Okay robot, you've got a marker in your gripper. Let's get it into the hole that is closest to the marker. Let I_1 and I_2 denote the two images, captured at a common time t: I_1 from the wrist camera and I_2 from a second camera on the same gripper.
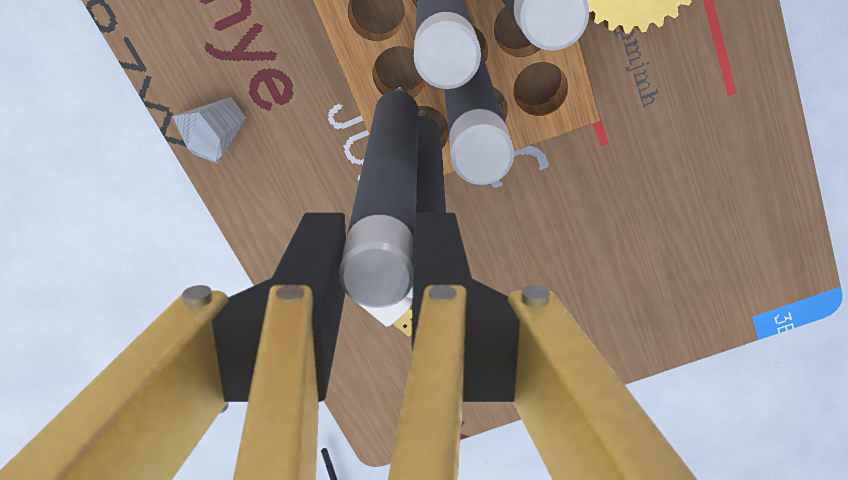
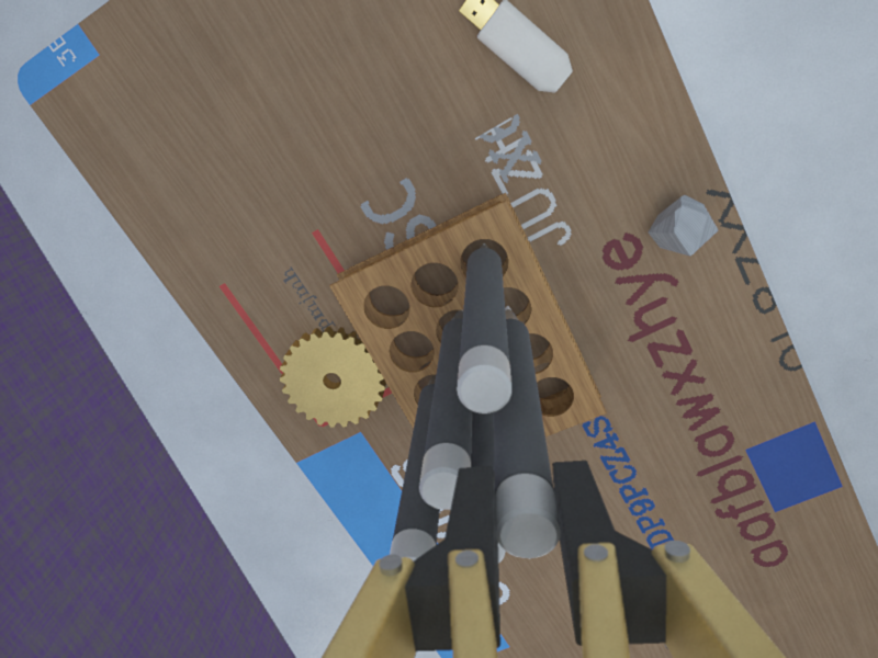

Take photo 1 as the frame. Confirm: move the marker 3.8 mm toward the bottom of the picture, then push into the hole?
Not yet. That move goes the wrong way. Shift the marker 3.8 mm toward the top of the picture. Then push it straight in.
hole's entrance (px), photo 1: (400, 74)
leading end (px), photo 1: (399, 88)
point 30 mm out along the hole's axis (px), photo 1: (397, 93)
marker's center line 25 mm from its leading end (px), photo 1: (397, 106)
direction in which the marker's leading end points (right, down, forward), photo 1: [0.00, -0.43, 0.90]
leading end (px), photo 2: (507, 307)
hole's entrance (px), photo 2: (507, 309)
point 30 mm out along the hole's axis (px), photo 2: (510, 335)
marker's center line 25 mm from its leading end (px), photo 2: (509, 329)
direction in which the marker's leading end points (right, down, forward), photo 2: [0.06, -0.38, 0.92]
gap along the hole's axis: 7.7 mm
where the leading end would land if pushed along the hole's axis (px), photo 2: (507, 301)
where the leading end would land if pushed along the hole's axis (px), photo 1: (400, 84)

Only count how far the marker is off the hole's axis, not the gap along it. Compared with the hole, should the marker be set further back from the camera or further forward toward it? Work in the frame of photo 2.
Further back

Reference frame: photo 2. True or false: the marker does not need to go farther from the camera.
False
